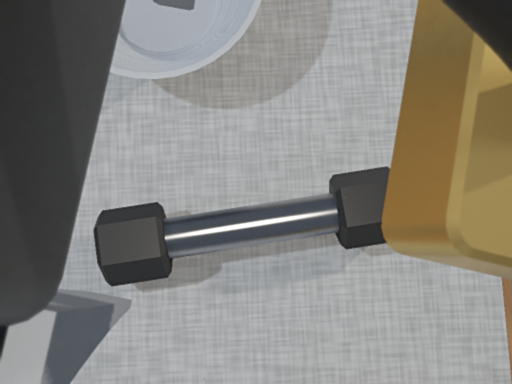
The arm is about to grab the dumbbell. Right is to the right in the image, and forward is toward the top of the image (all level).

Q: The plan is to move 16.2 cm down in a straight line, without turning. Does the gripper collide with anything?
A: No.
